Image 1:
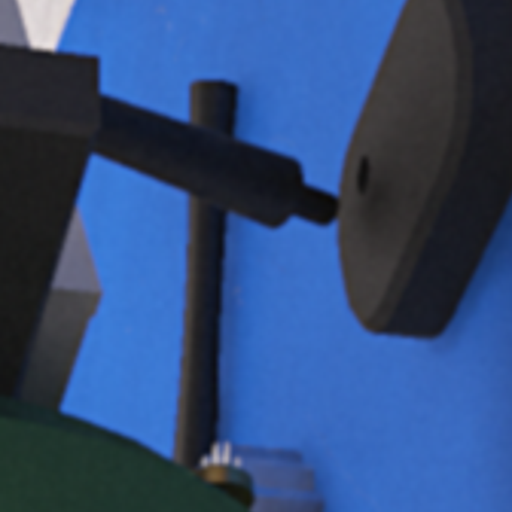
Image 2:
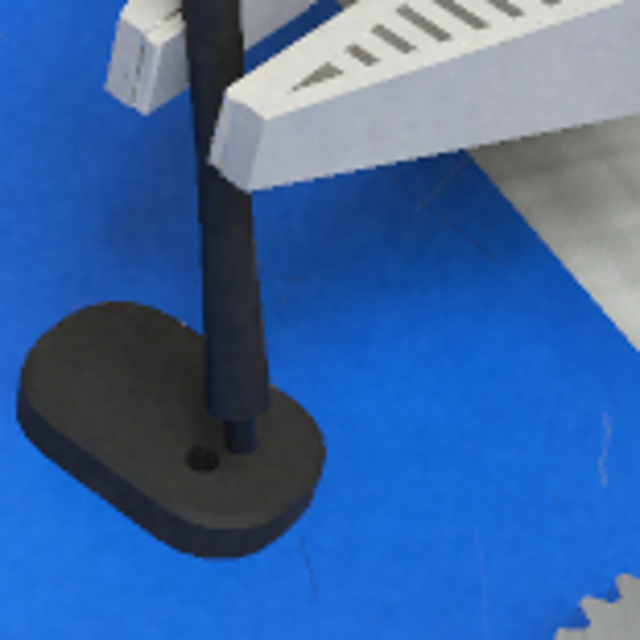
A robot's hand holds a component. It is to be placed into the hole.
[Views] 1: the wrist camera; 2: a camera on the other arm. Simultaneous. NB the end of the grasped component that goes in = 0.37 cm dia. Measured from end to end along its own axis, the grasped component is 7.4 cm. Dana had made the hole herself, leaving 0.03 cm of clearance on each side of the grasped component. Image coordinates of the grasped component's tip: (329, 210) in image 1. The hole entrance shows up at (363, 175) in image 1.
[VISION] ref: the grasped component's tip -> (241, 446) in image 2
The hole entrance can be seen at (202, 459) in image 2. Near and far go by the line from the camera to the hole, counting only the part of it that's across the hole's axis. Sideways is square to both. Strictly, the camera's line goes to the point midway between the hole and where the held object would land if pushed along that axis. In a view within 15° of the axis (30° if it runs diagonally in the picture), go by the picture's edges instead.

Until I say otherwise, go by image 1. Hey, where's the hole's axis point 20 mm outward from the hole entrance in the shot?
(175, 151)
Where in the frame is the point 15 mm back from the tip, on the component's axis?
(210, 166)
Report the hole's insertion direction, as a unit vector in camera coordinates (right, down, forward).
[0.98, 0.14, 0.15]
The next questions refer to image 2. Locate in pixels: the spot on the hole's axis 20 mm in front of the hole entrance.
(234, 348)
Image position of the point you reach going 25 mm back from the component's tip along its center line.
(229, 263)
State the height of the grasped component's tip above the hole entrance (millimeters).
3
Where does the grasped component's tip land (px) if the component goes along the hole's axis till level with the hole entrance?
(236, 463)
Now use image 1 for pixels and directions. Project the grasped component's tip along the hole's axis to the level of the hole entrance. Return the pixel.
(357, 214)
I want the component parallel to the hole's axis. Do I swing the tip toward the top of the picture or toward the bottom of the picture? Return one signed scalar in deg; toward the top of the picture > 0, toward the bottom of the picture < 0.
11.7
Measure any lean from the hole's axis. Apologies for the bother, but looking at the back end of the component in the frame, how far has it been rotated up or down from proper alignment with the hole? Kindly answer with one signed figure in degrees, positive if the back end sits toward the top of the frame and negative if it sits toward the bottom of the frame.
+11.7°
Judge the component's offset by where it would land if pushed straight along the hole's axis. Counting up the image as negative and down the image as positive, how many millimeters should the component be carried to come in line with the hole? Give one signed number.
-4 mm
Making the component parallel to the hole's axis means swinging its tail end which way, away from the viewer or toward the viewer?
Away
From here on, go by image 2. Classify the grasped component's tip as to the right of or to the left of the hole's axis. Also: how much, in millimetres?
4 mm right
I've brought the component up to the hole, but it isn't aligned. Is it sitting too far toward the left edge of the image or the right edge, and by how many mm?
The right edge, 4 mm
